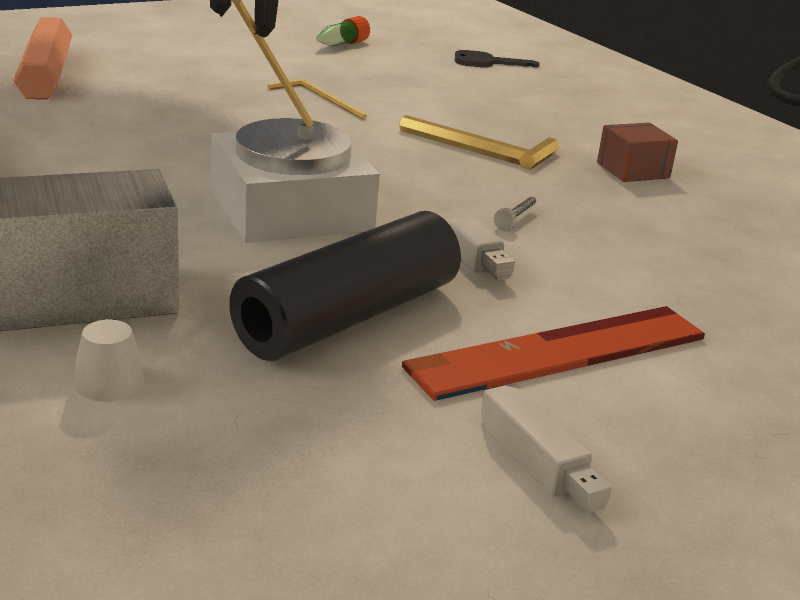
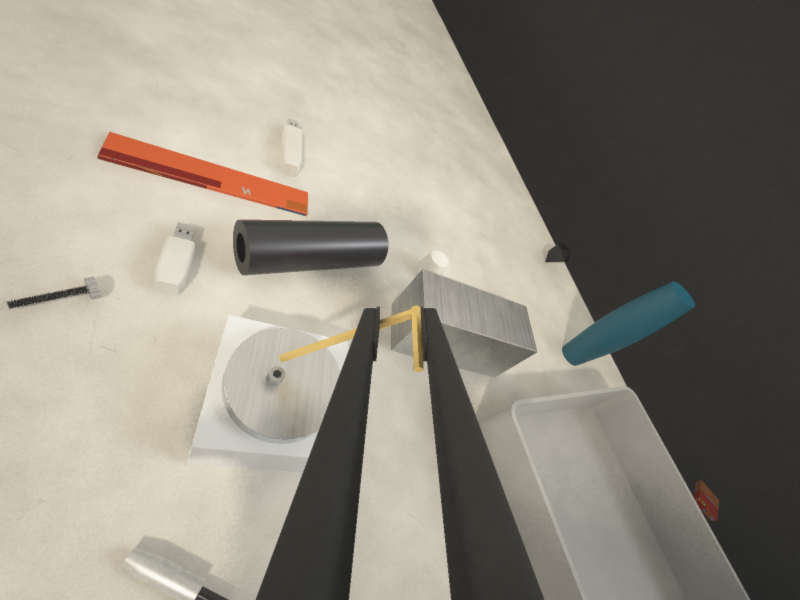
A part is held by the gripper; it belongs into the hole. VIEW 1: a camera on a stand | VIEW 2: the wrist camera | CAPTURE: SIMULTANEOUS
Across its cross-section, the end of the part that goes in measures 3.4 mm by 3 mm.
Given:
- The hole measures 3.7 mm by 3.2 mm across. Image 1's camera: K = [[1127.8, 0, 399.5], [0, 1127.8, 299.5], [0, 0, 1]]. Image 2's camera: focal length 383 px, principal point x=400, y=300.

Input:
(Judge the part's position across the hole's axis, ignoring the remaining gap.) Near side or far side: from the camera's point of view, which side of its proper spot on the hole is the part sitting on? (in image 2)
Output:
Far side
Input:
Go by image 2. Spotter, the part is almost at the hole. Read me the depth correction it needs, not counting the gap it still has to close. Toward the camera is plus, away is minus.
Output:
+5.6 mm
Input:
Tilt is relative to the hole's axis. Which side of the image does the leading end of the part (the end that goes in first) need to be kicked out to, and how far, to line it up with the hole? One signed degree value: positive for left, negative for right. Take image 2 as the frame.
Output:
-30°
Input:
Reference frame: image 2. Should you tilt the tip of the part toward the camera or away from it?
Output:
away
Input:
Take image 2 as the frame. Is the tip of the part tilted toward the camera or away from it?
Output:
toward
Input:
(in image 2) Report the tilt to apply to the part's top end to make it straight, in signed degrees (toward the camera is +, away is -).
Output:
+12°
